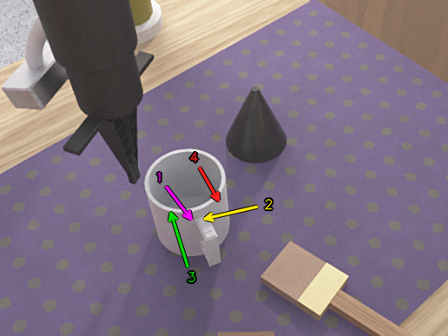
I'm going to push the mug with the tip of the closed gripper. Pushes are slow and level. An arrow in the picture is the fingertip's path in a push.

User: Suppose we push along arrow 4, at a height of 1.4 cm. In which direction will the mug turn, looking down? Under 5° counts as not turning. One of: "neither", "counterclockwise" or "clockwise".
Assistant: clockwise

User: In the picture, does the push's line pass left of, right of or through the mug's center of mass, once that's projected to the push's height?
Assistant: Right of it

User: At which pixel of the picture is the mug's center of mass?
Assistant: (192, 211)

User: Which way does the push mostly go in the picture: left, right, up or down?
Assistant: down

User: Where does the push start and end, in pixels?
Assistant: From (199, 168) to (218, 200)
